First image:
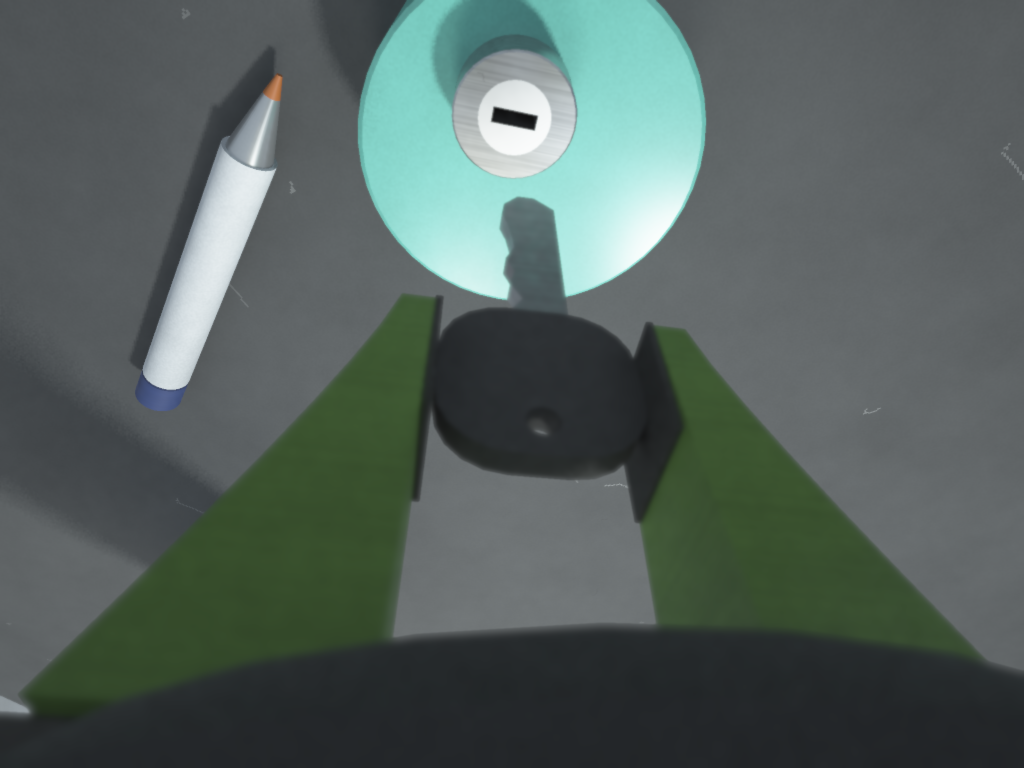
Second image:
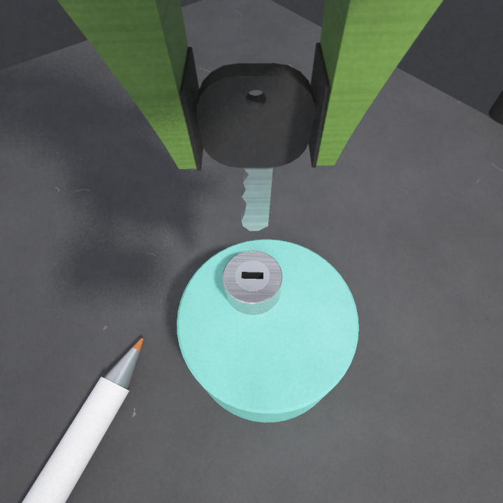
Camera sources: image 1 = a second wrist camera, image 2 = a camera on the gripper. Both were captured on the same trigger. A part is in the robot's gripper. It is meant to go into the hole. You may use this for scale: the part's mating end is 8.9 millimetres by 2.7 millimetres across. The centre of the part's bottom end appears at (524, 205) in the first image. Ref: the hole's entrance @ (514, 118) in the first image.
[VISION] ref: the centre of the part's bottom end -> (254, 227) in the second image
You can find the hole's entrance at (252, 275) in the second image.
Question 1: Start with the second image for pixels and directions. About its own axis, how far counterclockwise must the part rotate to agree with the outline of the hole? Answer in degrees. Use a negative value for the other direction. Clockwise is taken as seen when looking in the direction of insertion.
-3
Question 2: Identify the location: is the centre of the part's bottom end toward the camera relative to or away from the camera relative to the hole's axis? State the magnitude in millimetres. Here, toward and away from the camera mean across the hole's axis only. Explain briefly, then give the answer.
The second image: leading end at (254, 227), hole at (252, 275)
The first image: leading end at (524, 205), hole at (514, 118)
Let g be the gap along the axis, d the offset away from the second image's camera, and s the offset to the right in the second image
s ≈ 1.4 mm
In the second image it looks 15.7 mm out along the axis: 0.46 g + 0.89 d - 0.01 s = 15.7
In the first image it looks 13.1 mm out along the axis: 0.3 g - 0.94 d + 0.16 s = 13.1
Solving: g = 37.5 mm, d = -1.7 mm
Final answer: 1.7 mm toward
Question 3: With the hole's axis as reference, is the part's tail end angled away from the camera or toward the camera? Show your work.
Leading end at (254, 227)
50 mm back along its center line: (255, 90)
If it were straight, that would be at (249, 79)
The difference has a component of 10.9 px toward the camera
At about 2.96 px/mm, that's 10.9 / 2.96 = 3.7 mm
Its tail end leans asin(3.7 / 50) = 4° that way, so its leading end points away from the camera
Final answer: toward
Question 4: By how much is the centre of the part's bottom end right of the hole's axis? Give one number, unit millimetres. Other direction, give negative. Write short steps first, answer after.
Leading end at (254, 227), hole at (252, 275)
Gap along the axis ≈ 37.0 mm
Pushed straight in, it lands at (255, 278)
Its miss has a component of 3.3 px right
Scale that way ≈ 2.35 px/mm
Offset = 3.3 / 2.35 = 1.4 mm
Final answer: +1.4
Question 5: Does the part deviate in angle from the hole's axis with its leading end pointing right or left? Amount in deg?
1° left
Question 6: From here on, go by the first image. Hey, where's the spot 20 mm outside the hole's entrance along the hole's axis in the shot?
(515, 154)
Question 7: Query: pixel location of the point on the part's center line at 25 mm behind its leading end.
(530, 297)
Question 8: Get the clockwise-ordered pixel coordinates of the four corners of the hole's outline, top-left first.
(493, 105), (538, 115), (535, 131), (490, 122)
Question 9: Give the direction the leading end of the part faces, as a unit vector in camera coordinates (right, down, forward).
[-0.02, -0.69, 0.72]
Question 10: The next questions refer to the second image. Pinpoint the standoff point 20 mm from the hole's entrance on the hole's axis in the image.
(251, 250)
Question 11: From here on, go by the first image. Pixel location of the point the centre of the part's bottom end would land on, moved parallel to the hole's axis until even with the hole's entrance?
(520, 128)
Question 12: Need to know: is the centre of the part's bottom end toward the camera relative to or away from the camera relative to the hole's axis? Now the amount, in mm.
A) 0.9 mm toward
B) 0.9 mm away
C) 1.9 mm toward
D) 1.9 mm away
D
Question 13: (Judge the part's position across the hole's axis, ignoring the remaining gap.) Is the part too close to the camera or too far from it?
Too far
